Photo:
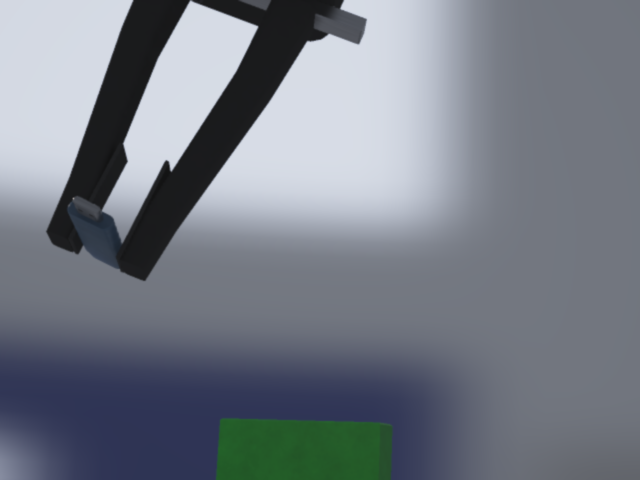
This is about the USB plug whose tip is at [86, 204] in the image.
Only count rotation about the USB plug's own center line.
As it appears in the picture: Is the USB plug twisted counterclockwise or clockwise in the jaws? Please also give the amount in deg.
clockwise, 4.9°
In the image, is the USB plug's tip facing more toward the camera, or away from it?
toward
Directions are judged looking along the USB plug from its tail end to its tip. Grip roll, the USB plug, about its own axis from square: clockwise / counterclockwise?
counterclockwise
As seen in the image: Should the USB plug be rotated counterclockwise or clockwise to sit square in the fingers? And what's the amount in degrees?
counterclockwise, 4.9°
